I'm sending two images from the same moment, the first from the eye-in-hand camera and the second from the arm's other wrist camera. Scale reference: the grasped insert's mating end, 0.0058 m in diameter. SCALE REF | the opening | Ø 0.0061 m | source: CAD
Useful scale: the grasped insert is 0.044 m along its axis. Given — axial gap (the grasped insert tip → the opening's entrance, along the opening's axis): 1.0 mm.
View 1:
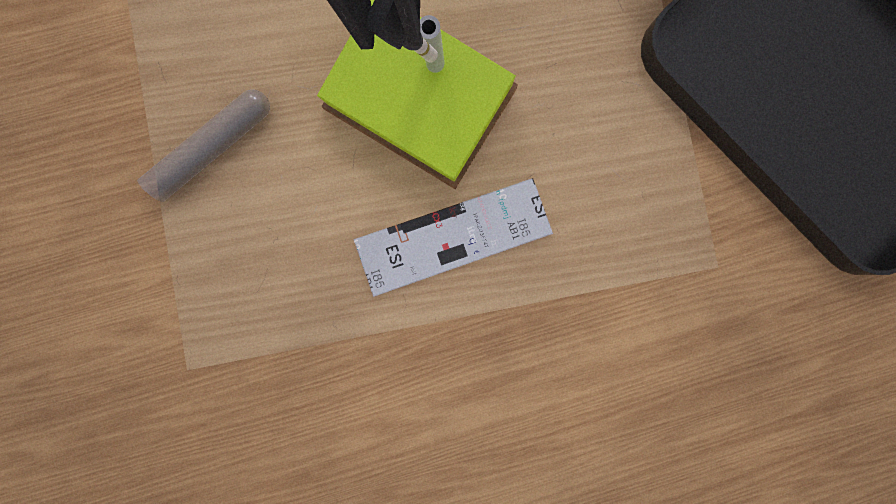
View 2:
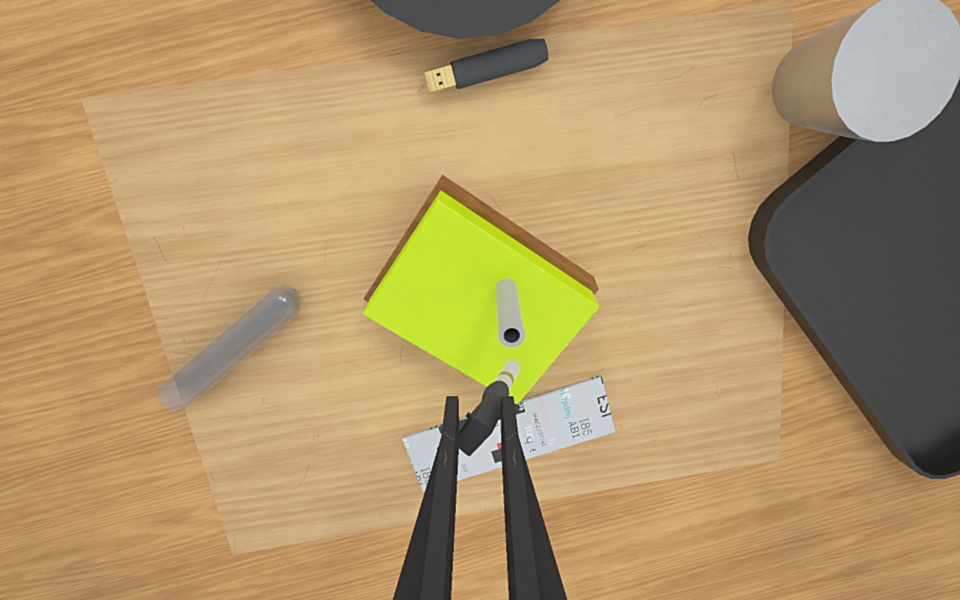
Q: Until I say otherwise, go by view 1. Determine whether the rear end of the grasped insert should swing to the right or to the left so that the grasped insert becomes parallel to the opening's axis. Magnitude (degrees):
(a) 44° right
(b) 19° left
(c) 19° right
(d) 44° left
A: c
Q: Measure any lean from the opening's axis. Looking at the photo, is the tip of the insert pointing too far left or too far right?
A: It's pointing too far right.
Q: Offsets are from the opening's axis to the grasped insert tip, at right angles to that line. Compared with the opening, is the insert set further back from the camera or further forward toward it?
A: Further forward
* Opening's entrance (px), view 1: (428, 27)
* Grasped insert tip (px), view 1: (431, 55)
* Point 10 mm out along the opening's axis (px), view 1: (426, 16)
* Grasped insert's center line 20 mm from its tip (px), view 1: (411, 38)
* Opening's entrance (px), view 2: (511, 335)
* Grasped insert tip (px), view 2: (513, 366)
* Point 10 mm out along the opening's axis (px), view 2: (513, 348)
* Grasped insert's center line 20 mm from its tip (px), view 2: (496, 394)
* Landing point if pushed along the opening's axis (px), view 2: (512, 364)
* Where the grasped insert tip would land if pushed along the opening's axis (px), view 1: (432, 56)
